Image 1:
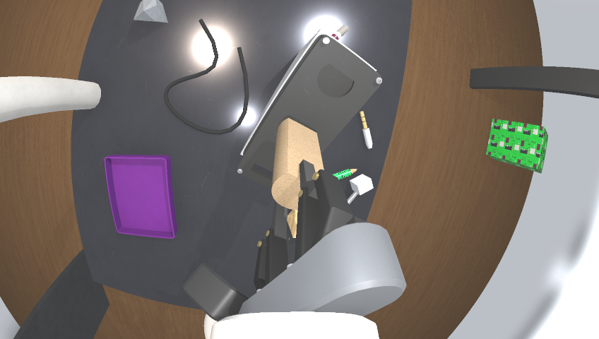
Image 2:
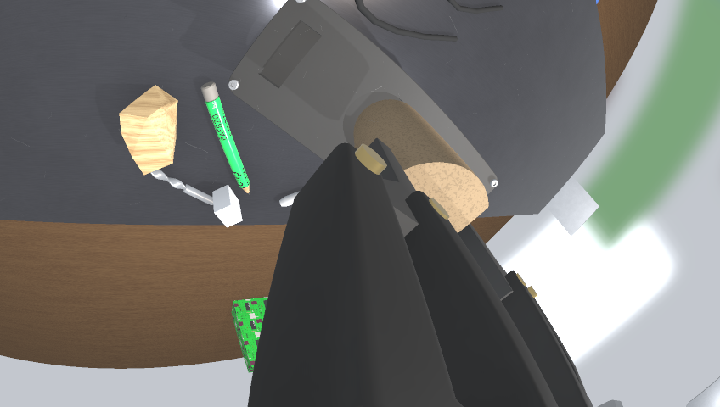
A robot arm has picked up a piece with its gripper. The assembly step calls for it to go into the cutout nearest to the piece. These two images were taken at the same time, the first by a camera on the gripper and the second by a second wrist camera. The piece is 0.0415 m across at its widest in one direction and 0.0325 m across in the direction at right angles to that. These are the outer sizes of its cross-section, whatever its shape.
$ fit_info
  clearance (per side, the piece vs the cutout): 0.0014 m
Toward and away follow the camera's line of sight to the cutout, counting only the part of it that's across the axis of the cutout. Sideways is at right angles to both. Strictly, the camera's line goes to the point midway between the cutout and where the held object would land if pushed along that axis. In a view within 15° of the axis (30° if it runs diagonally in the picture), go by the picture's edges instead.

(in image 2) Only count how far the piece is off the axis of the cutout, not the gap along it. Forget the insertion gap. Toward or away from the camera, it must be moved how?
Toward the camera
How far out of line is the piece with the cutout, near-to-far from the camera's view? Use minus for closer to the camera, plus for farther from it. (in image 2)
+3.6 mm
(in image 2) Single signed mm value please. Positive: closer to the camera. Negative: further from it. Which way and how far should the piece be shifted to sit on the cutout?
3.6
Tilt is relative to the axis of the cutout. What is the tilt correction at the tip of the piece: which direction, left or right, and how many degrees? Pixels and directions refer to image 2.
Left, 3°
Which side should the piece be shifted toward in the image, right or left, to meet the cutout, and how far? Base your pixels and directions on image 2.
Left, 3.1 mm
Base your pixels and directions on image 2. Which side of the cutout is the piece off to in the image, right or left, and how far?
Right, 3.1 mm
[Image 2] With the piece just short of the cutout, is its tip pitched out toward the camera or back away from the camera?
Out toward the camera
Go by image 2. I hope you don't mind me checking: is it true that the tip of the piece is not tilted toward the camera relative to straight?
No
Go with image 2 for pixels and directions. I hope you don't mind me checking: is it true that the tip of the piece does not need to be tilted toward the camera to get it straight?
Yes
